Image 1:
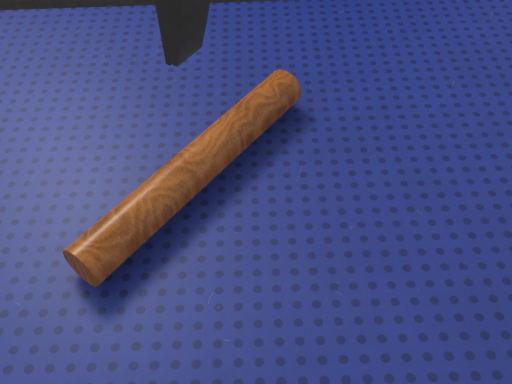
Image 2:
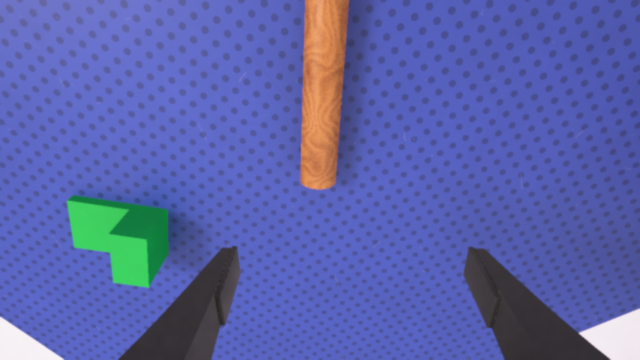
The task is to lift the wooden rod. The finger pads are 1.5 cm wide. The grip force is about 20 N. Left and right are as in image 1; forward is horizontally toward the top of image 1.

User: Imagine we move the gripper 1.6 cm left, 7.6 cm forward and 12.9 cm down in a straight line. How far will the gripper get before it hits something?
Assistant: All the way
